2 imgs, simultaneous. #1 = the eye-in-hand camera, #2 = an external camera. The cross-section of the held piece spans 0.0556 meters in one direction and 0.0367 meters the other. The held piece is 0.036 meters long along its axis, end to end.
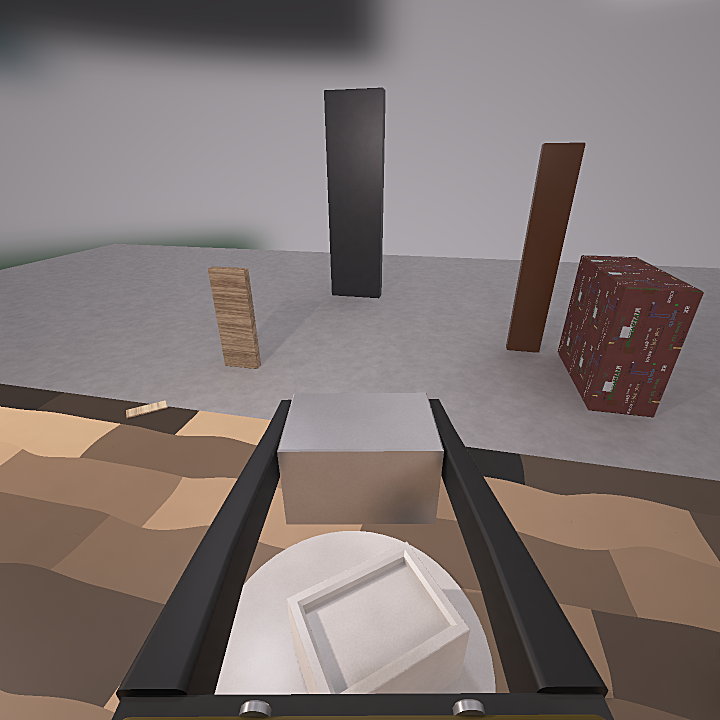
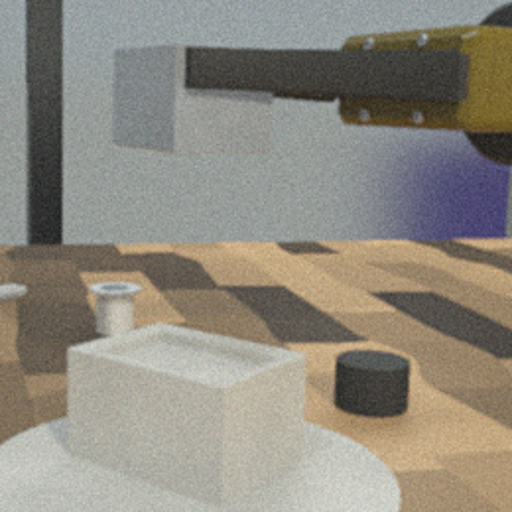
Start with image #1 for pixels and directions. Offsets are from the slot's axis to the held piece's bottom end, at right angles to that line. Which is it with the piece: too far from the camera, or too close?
Too far from the camera, 4.5 mm.
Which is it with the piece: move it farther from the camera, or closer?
Move it closer to the camera, 4.5 mm.
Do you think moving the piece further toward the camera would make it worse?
No
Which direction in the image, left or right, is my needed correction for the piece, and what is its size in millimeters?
Right, 6.8 mm
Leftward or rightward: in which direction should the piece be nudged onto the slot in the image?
Rightward
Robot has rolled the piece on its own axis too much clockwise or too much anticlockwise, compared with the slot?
clockwise
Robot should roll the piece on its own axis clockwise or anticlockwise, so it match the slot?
anticlockwise
